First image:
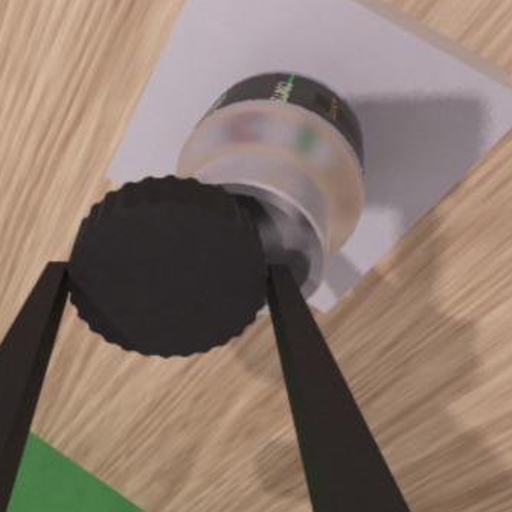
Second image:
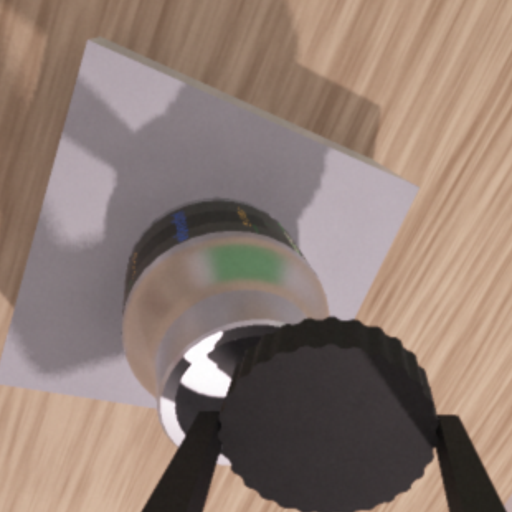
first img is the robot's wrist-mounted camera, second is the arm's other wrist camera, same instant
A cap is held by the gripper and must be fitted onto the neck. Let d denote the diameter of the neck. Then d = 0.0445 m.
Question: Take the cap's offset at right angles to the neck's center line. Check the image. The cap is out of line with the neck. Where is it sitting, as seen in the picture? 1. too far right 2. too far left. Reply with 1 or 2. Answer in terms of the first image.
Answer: 2
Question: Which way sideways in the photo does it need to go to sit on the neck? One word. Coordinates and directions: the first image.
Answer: right
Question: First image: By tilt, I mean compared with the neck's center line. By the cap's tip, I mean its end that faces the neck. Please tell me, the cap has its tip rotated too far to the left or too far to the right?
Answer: Too far to the left.
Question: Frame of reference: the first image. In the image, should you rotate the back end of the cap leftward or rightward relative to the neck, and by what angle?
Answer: Leftward, 18°
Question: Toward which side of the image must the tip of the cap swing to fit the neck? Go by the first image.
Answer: Right
